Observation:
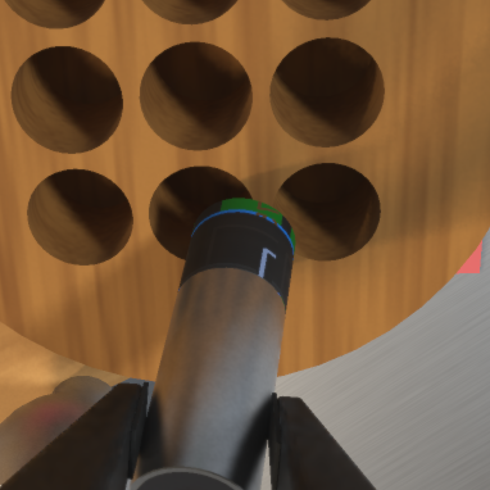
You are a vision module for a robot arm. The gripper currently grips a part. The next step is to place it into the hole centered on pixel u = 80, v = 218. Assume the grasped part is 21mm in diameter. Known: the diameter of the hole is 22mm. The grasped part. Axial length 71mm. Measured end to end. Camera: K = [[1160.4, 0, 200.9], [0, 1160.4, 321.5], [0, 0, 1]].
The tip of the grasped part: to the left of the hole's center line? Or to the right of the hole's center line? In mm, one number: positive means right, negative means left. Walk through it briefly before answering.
Leading end at (244, 238), hole at (80, 218)
Gap along the axis ≈ 4.0 mm
Pushed straight in, it lands at (244, 230)
Its miss has a component of 163.8 px right
Scale that way ≈ 4.86 px/mm
Offset = 163.8 / 4.86 = 33.7 mm
=> 33.7

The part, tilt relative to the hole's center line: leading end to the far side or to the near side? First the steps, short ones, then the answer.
Leading end at (244, 238)
50 mm back along its center line: (208, 419)
If it were straight, that would be at (237, 373)
The difference has a component of 54.7 px to the far side
At about 4.92 px/mm, that's 54.7 / 4.92 = 11.1 mm
Its rear end leans asin(11.1 / 50) = 13° that way, so its leading end points to the near side
=> Near side

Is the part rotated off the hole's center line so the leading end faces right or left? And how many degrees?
Right, 3°
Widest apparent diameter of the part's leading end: 103 px
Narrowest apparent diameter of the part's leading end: 80 px
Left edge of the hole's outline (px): (27, 208)
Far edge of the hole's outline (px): (73, 264)
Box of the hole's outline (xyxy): [27, 169, 133, 265]
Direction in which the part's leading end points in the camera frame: [0.15, -0.67, 0.73]
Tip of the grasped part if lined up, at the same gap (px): (77, 226)
